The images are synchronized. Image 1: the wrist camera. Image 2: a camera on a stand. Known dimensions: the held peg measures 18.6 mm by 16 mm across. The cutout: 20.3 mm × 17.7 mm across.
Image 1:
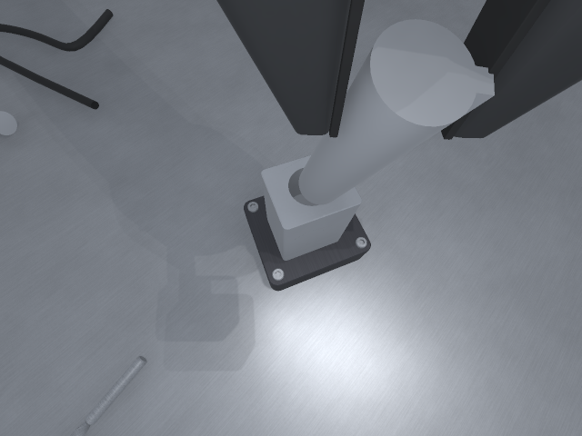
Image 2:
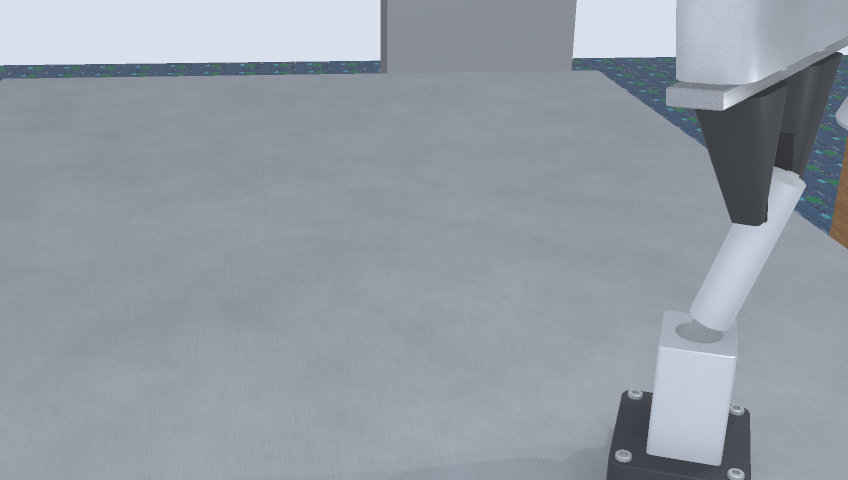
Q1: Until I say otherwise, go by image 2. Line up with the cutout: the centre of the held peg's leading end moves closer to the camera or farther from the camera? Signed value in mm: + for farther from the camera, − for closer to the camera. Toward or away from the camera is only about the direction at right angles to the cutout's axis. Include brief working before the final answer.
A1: Image 2: lower end at (709, 318), cutout at (699, 332)
Image 1: lower end at (320, 183), cutout at (310, 185)
Let g be the gap along the axis, d the offset away from image 2's camera, and s the offset to the right in image 2
s ≈ 3.1 mm
In image 2 it looks 5.8 mm out along the axis: 0.9 g + 0.43 d = 5.8
In image 1 it looks 3.2 mm across the axis (right is positive): 0.86 d + 0.52 s = 3.2
Solving: g = 5.6 mm, d = 1.8 mm
Answer: -1.8
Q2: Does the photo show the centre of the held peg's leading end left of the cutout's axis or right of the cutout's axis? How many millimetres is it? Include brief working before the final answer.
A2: Lower end at (709, 318), cutout at (699, 332)
Gap along the axis ≈ 5.5 mm
Pushed straight in, it lands at (707, 331)
Its miss has a component of 8.5 px right
Scale that way ≈ 2.76 px/mm
Offset = 8.5 / 2.76 = 3.1 mm
Answer: 3.1 mm right
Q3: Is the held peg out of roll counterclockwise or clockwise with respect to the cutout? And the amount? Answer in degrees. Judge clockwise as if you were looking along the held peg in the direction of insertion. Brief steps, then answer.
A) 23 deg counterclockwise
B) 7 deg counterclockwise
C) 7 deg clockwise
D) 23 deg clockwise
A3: Across its lower end, its midline runs from (691, 307) to (727, 329)
Matched to the cutout, that would run from (689, 310) to (729, 327)
So it's rolled about 23° clockwise
Answer: D
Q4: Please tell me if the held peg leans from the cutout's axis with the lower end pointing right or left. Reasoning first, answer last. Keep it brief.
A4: Lower end at (709, 318)
50 mm back along its center line: (770, 203)
If it were straight, that would be at (727, 192)
The difference has a component of 44.2 px right
At about 2.95 px/mm, that's 44.2 / 2.95 = 15.0 mm
Its upper end leans asin(15.0 / 50) = 17° that way, so its lower end points left
Answer: left
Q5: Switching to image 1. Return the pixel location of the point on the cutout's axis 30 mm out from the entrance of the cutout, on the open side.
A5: (321, 131)
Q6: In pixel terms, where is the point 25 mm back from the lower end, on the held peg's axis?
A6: (341, 160)
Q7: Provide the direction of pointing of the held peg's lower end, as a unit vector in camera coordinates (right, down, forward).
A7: [-0.13, 0.12, 0.98]
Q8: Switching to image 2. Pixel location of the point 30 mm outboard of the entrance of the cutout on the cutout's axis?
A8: (709, 258)
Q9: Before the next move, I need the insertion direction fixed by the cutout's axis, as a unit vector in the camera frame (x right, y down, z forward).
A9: [-0.02, 0.92, 0.38]
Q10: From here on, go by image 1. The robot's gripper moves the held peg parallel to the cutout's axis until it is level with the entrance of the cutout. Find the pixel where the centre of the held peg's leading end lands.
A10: (318, 190)
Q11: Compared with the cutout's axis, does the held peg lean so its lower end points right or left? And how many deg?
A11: 9 deg left
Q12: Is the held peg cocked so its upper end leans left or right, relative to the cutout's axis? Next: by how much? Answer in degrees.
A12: 9 deg right
